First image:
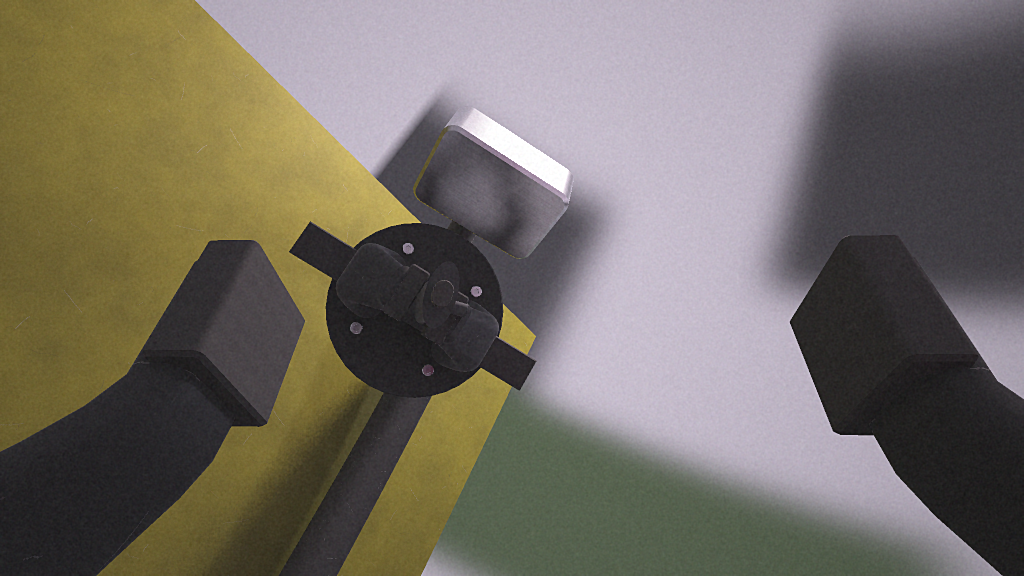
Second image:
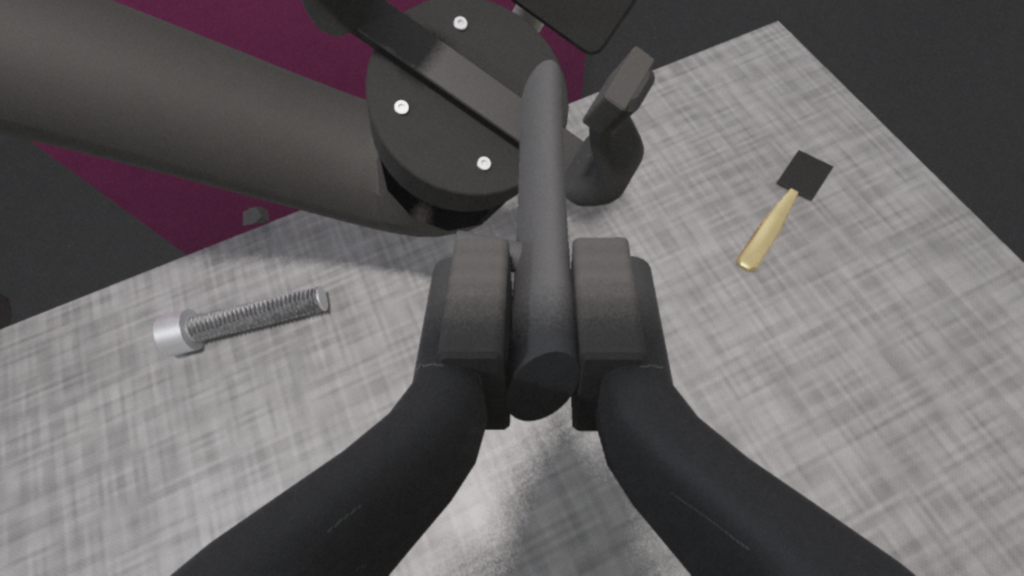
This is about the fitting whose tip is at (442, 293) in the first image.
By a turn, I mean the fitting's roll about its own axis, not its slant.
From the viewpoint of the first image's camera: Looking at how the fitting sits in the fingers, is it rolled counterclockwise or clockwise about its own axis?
Counterclockwise
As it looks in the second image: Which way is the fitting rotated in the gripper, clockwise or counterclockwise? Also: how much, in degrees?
Clockwise, 15 deg
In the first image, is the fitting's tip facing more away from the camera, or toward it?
Toward
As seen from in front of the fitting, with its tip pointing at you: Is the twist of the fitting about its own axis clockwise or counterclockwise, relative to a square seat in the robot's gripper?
Counterclockwise
